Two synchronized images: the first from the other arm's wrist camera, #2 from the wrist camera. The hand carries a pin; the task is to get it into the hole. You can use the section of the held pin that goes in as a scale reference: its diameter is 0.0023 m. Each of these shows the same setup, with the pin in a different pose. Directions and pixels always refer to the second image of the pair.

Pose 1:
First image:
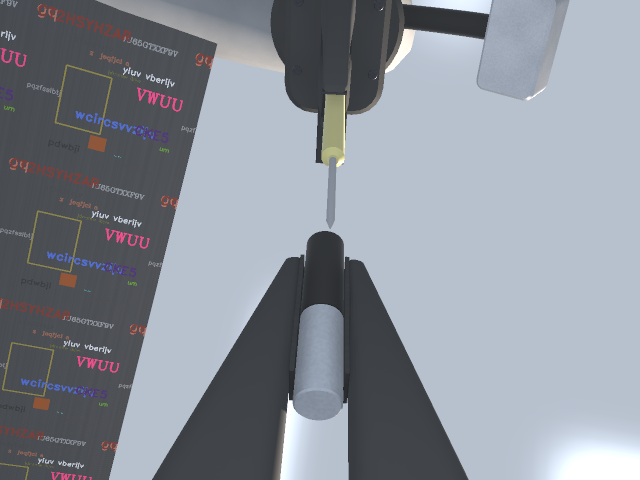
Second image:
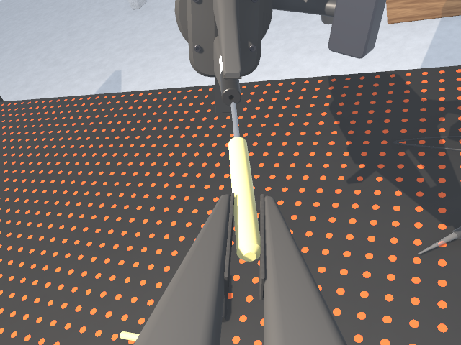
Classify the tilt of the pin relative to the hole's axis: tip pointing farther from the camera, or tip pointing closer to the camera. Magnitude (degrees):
0 degrees

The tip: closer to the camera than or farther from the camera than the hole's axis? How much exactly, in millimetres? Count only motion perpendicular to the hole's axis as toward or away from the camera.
closer, 1.0 mm

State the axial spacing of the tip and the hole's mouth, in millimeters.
6.7 mm

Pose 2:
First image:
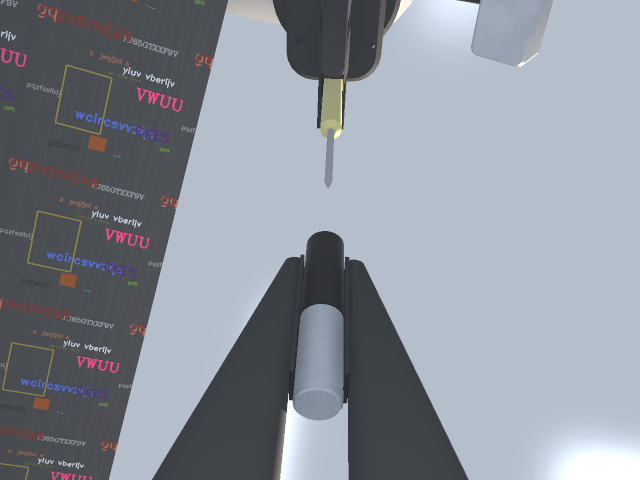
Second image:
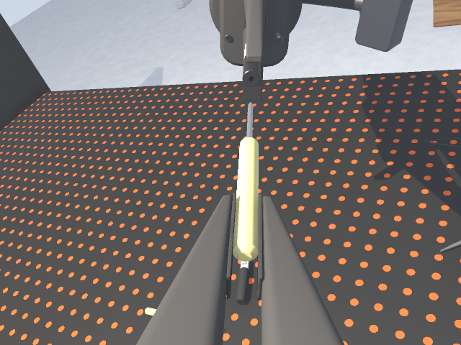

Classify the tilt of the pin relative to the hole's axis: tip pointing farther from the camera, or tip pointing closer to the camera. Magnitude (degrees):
0 degrees

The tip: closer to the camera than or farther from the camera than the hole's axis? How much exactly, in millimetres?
0.0 mm

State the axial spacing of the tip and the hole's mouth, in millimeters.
26.9 mm

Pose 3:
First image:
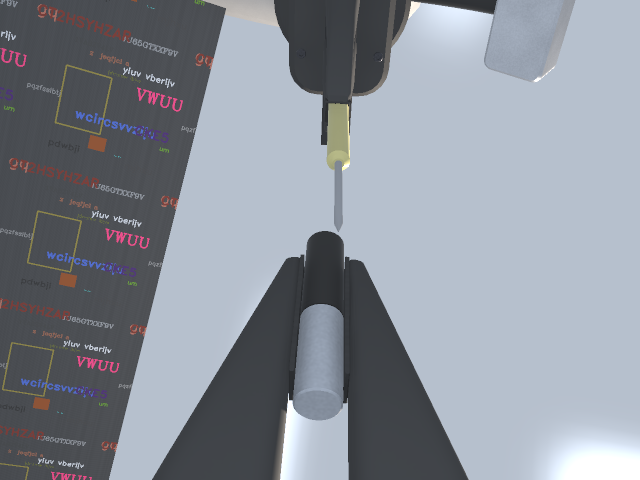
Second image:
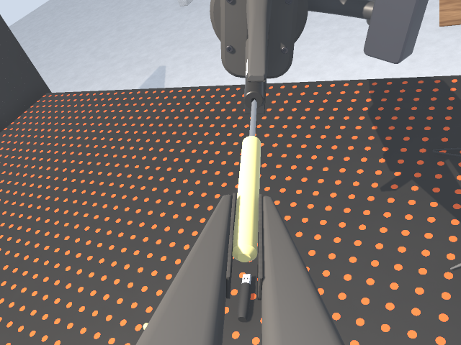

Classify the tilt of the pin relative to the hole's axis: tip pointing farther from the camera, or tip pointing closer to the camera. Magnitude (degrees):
closer, 1 degree

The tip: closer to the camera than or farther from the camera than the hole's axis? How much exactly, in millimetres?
closer, 3.1 mm

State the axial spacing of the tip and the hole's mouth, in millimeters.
5.6 mm

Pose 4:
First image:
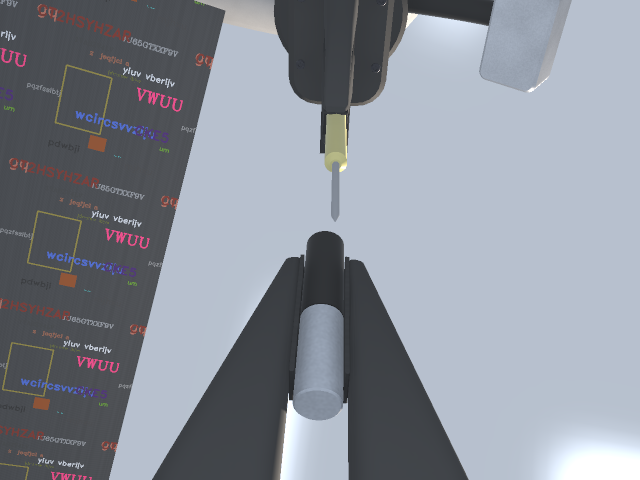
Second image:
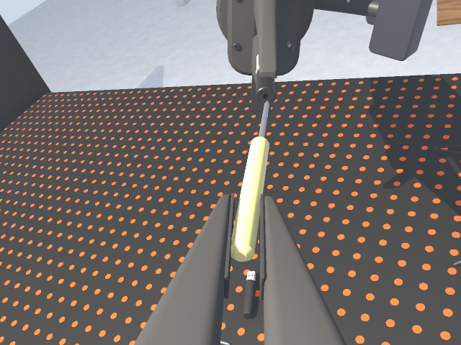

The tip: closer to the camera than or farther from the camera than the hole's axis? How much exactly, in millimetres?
closer, 2.2 mm

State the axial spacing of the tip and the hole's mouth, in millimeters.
9.6 mm
